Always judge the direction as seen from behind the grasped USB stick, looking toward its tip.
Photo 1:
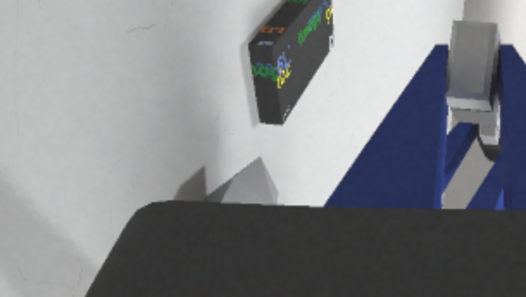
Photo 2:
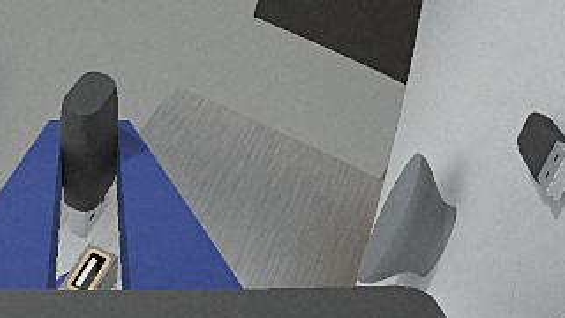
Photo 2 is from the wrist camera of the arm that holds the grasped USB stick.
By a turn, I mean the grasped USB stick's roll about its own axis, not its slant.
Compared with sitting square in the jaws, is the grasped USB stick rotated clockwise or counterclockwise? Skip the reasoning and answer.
Clockwise

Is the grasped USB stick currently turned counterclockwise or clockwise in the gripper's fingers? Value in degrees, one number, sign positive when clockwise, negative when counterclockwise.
+29
